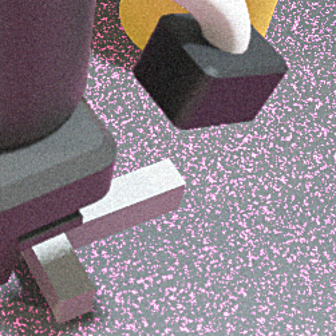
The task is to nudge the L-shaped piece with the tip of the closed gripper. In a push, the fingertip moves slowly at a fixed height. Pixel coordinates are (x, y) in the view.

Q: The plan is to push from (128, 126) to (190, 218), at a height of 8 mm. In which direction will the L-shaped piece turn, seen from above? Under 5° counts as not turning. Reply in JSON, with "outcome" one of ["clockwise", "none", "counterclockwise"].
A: {"outcome": "clockwise"}
